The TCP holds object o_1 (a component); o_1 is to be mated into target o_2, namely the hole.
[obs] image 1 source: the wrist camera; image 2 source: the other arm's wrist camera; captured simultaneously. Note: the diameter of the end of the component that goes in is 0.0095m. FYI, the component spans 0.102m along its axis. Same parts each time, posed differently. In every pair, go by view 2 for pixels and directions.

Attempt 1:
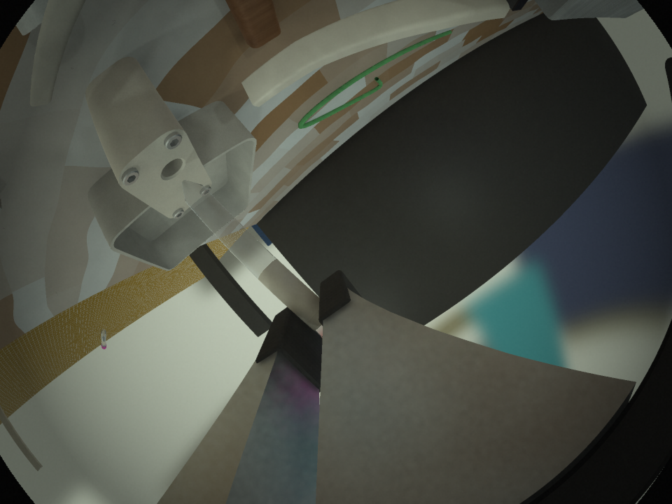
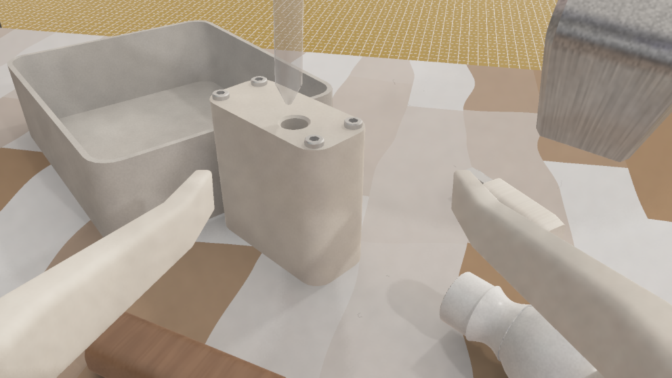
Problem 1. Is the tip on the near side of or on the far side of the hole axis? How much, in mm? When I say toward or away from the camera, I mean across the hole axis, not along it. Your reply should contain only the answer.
far side, 1 mm

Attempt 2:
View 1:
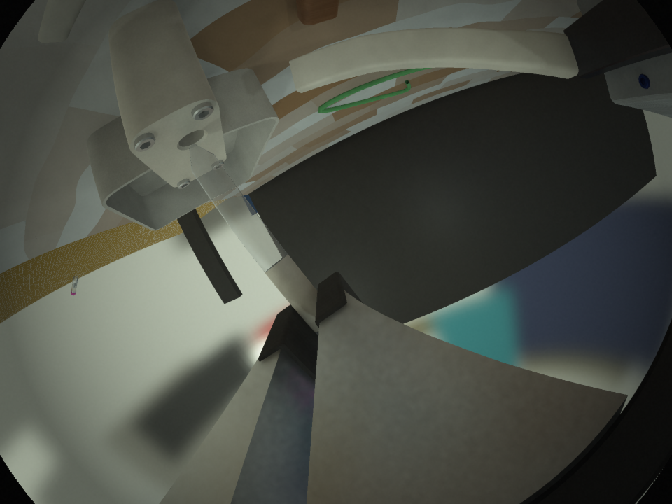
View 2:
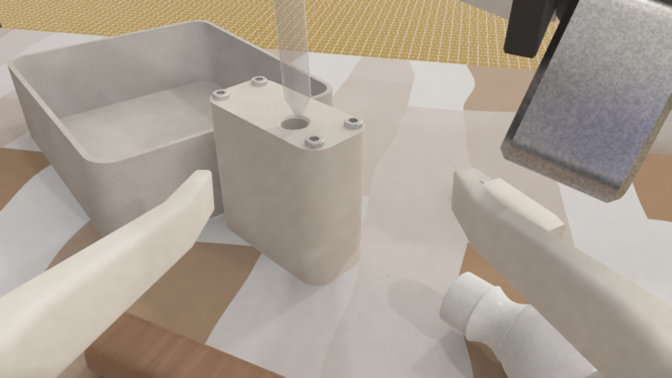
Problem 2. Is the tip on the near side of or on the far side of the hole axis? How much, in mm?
near side, 1 mm

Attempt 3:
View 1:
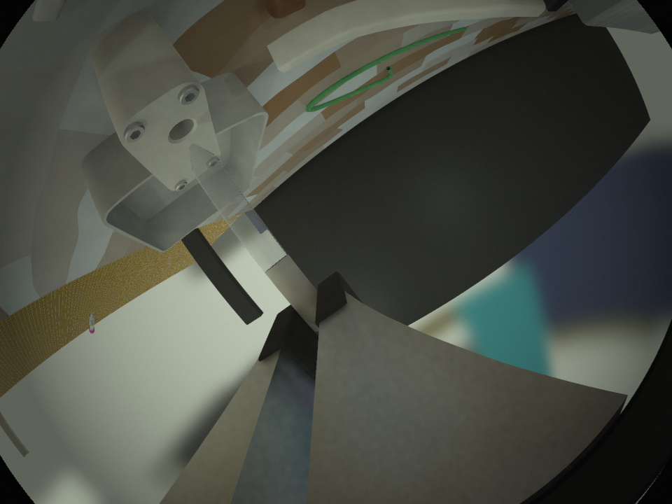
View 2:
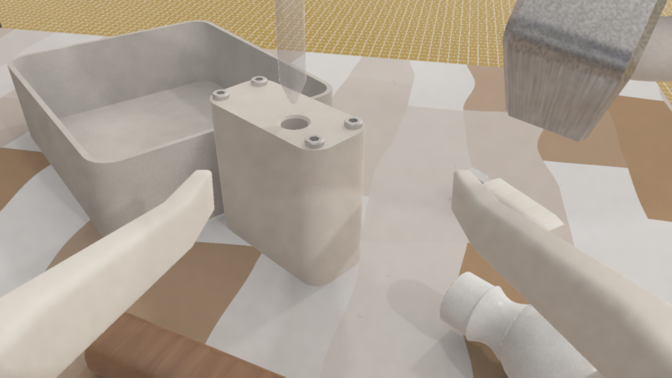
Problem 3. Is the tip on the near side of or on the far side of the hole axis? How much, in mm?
0 mm

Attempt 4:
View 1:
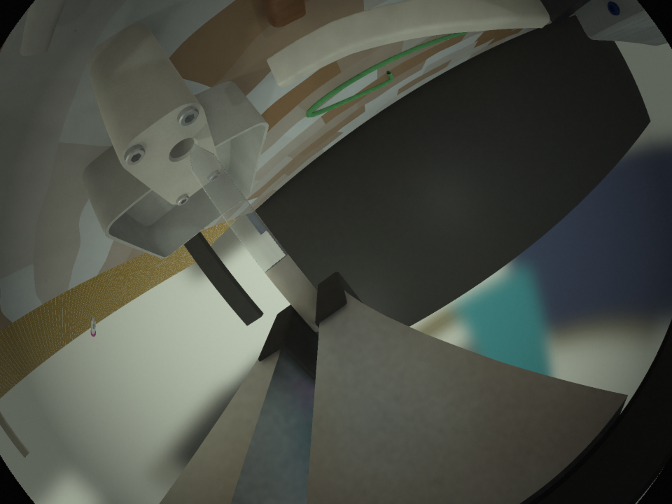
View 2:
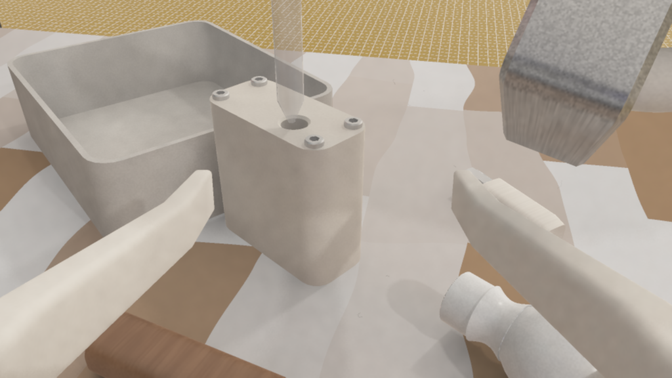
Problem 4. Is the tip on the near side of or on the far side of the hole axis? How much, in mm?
near side, 4 mm

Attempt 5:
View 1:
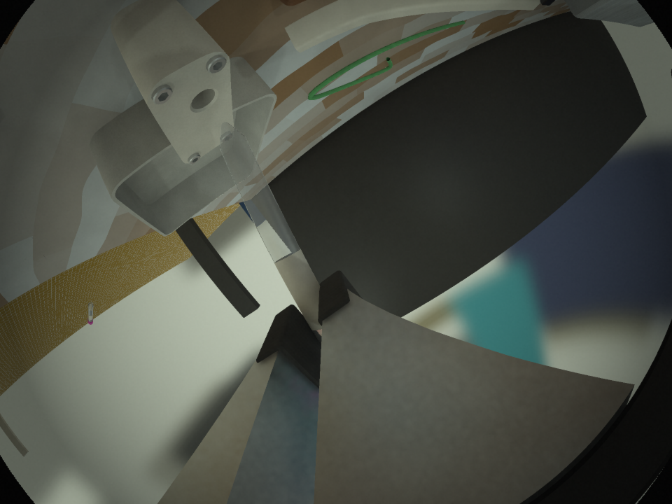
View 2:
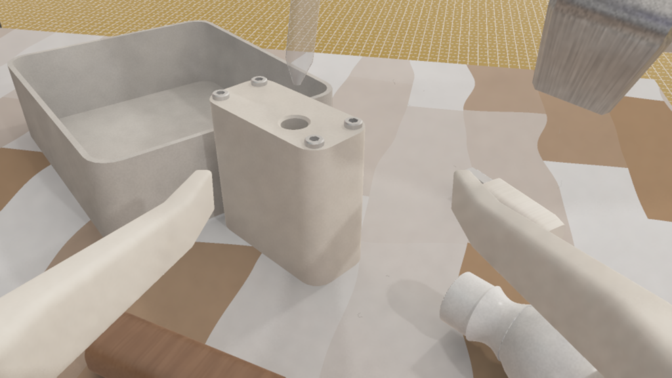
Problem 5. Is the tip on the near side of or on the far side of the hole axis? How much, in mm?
near side, 2 mm
